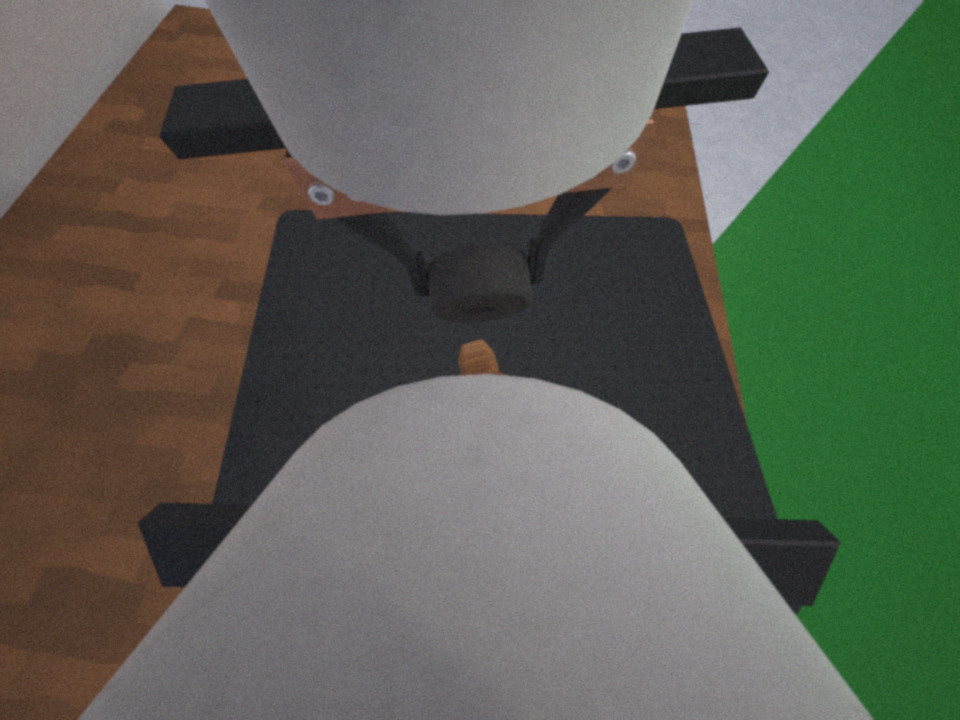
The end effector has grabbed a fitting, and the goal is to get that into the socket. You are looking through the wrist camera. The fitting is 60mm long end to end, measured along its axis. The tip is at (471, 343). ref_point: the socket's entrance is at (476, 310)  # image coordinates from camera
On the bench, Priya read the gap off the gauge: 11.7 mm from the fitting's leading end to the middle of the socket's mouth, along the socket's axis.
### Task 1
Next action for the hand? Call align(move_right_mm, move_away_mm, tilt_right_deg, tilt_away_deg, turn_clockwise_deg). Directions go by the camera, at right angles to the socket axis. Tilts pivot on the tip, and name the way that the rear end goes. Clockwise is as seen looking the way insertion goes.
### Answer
align(3.0, 1.1, -9, -2, 7)
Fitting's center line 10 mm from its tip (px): (479, 370)
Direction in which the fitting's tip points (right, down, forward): [-0.27, -0.95, 0.12]
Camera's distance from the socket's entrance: 14.0 cm
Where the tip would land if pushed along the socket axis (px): (468, 310)
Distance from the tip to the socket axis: 3 mm
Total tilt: 9.6 deg
